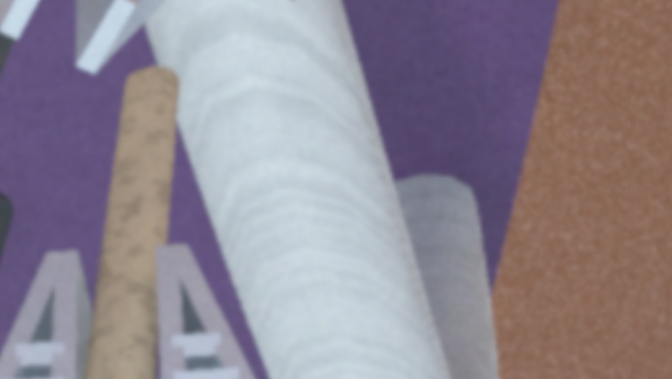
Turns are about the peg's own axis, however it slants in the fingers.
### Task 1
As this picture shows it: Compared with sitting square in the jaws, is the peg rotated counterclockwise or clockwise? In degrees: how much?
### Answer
17 degrees counterclockwise
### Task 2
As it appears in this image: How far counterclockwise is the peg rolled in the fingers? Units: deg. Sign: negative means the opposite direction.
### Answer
17
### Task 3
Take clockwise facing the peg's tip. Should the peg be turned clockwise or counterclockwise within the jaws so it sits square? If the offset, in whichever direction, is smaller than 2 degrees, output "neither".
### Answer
counterclockwise
